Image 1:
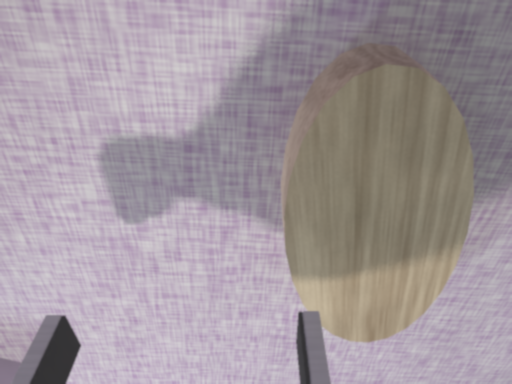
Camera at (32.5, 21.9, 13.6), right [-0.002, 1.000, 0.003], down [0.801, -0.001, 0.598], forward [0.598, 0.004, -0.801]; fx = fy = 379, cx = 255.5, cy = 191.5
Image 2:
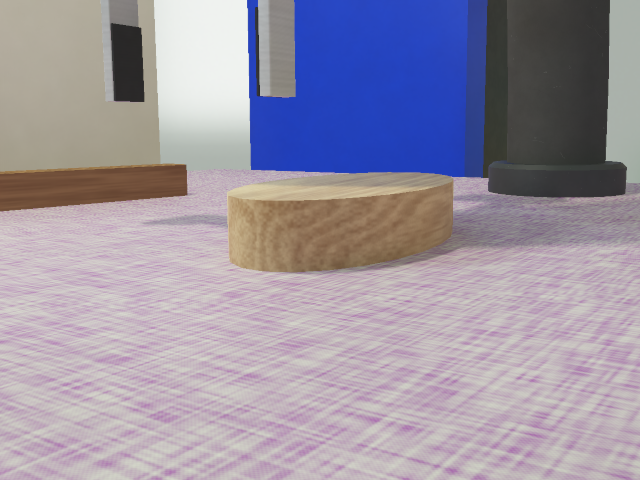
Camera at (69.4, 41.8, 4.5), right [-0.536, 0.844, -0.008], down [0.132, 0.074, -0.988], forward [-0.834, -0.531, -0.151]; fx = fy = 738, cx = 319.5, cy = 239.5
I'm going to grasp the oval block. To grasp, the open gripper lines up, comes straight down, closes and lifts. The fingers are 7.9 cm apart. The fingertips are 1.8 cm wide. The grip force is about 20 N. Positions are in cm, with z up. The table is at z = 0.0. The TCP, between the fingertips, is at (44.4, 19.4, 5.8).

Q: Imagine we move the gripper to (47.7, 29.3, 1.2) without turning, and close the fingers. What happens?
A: A finger hits the oval block on the way in.

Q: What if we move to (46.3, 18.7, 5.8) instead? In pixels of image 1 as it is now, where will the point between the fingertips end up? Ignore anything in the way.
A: (170, 358)

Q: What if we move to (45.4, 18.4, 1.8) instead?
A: (177, 262)
